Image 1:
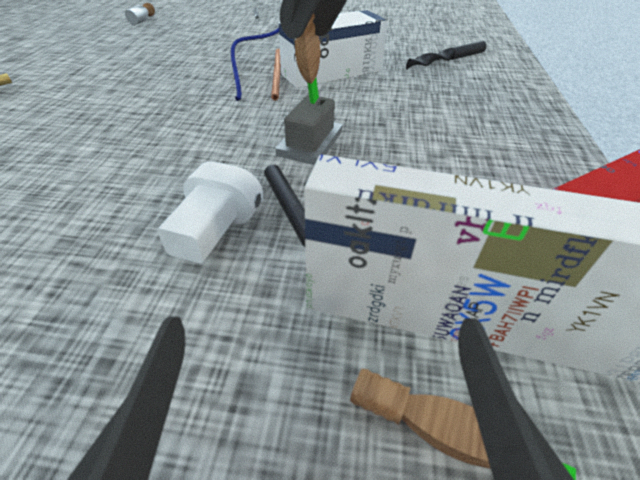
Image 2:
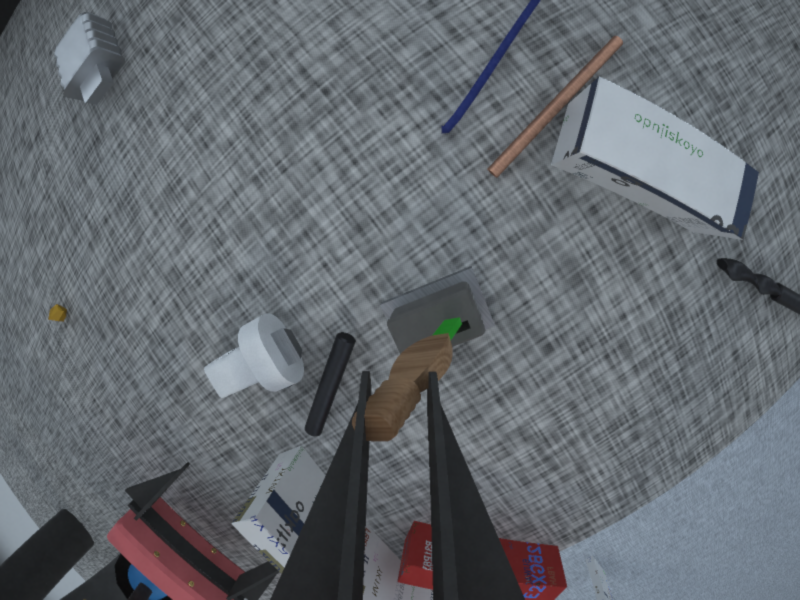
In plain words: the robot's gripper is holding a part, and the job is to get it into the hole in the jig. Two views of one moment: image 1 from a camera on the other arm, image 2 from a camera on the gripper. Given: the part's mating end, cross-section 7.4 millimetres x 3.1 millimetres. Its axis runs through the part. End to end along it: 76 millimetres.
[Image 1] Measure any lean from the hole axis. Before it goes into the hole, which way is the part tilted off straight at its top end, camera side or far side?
Camera side
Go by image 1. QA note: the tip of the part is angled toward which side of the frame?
Right
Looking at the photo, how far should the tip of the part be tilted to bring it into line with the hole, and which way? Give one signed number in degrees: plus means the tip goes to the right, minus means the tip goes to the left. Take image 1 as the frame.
-6°
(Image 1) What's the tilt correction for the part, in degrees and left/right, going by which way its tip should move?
6° left
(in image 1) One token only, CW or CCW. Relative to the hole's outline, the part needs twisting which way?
CCW
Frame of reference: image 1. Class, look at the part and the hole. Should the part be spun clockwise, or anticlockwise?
anticlockwise
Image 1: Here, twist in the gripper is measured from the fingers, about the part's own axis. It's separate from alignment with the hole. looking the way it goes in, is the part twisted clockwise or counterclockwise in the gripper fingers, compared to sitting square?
counterclockwise
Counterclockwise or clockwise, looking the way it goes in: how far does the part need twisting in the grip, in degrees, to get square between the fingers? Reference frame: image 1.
clockwise, 21 degrees
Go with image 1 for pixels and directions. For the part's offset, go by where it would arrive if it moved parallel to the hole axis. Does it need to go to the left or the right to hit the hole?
right
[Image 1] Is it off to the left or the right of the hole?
left
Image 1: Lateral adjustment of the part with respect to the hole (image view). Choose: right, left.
Right
